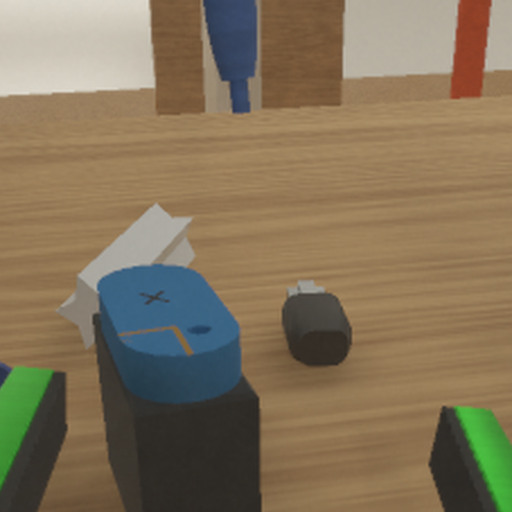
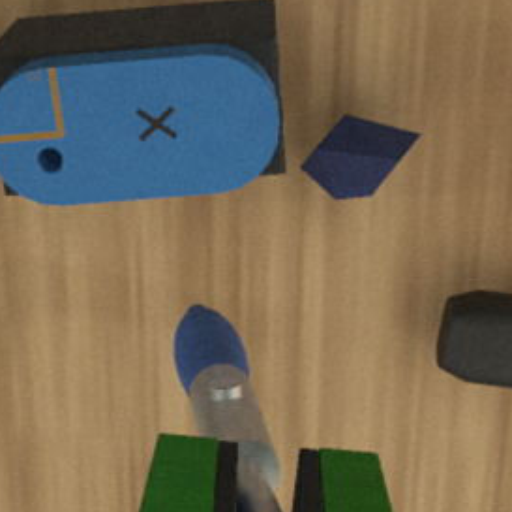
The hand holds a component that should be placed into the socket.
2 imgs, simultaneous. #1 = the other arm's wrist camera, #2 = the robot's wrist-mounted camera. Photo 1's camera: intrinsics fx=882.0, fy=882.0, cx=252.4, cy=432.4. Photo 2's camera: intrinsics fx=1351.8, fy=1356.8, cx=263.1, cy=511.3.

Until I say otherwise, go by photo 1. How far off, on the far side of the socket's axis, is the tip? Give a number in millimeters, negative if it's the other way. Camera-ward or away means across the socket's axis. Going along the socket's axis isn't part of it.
27.1

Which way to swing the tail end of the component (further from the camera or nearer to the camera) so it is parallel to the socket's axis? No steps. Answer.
nearer

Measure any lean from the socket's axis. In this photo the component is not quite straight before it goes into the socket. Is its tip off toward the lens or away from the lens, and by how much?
Toward the lens, 7°

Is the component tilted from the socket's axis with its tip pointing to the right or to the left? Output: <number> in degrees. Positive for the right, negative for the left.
5

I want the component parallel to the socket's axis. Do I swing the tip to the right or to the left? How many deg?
5 deg left
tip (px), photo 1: (241, 113)
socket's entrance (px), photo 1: (199, 329)
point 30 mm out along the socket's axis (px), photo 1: (190, 161)
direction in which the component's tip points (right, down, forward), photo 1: [0.11, 0.91, 0.40]
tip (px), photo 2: (197, 315)
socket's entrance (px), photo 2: (50, 160)
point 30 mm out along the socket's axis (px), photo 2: (21, 216)
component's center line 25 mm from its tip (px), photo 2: (214, 373)
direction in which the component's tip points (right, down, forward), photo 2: [-0.13, -0.43, 0.89]
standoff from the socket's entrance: 32.4 mm
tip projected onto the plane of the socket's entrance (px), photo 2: (205, 244)
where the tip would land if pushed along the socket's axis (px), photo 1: (245, 275)

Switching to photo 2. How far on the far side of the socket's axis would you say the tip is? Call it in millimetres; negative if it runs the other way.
5.3

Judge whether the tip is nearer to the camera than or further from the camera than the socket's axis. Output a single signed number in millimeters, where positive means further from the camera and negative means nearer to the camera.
5.3

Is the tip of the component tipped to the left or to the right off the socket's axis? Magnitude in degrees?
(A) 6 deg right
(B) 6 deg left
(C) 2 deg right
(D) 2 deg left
B

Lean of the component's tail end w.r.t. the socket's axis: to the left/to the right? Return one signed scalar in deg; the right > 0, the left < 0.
6
